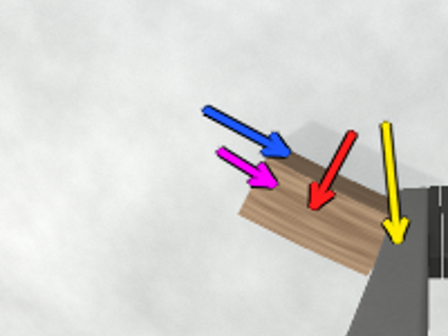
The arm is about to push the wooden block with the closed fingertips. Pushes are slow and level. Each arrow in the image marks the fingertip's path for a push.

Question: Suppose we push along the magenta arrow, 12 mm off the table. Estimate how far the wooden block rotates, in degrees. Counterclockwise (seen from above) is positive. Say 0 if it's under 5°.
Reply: 0
